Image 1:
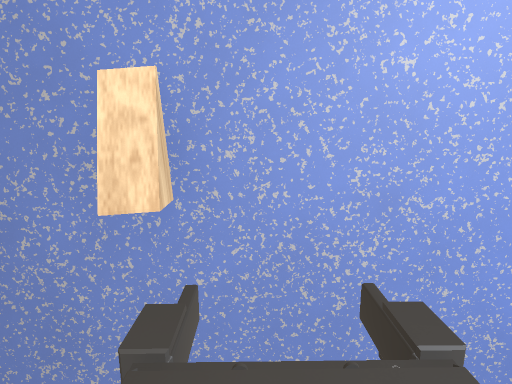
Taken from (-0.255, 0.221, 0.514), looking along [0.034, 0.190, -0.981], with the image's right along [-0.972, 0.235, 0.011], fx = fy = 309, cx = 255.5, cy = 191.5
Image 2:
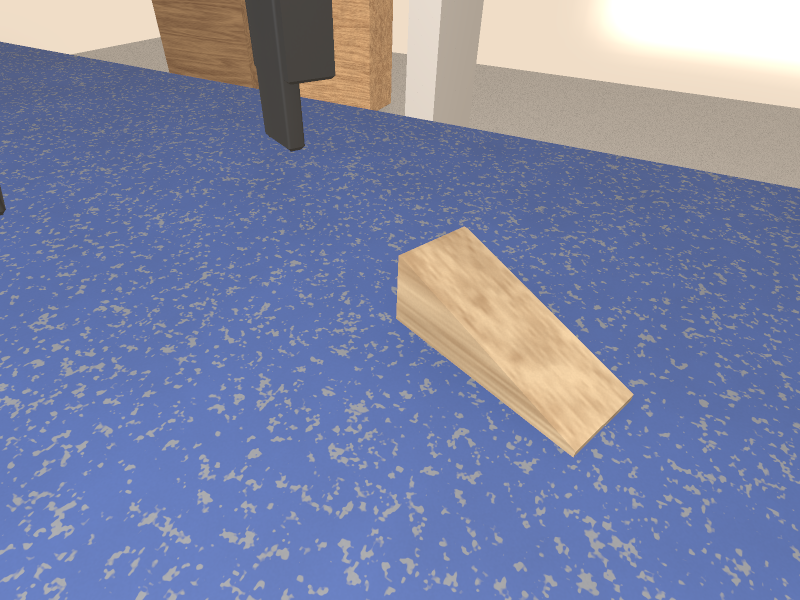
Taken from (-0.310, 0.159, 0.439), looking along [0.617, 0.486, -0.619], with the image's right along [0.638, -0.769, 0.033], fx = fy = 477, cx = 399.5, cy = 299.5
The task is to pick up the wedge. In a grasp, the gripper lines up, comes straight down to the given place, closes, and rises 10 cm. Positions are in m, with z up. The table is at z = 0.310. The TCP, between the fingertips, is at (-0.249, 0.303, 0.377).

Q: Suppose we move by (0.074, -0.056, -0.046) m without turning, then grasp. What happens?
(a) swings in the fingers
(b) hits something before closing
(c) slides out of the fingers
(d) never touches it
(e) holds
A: e

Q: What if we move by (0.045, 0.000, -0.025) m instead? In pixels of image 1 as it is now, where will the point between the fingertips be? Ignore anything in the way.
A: (198, 294)

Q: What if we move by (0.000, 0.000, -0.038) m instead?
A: (274, 266)

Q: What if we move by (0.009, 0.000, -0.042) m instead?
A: (260, 266)

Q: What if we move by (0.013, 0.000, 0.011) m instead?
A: (253, 320)
